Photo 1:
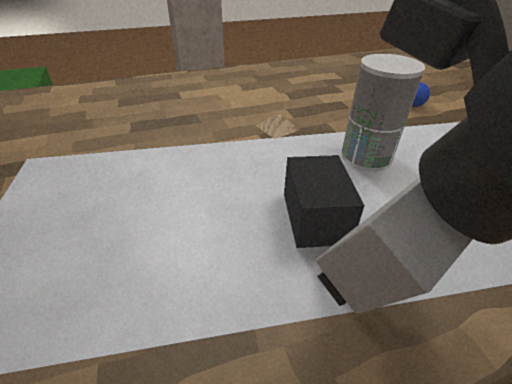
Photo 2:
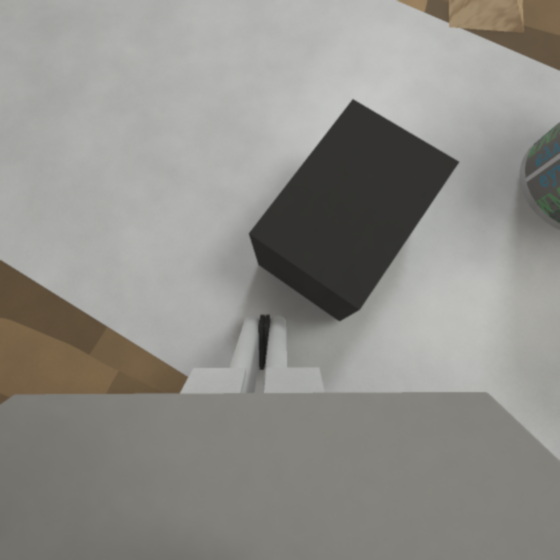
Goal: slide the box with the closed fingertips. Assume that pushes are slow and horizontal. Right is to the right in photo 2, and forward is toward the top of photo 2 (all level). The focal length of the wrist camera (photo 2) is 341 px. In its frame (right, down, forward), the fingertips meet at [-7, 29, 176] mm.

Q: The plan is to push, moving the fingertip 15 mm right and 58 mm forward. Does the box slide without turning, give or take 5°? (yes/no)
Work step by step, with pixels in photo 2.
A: The push goes from [265, 335] to [293, 229].
In photo 2, it goes mostly up.
The center of mass is at [345, 220]. Projected to the push's height, it's at [339, 233].
The push's line passes left of the center of mass.
Pushing up, left of the center of mass, turns it clockwise.
Answer: no
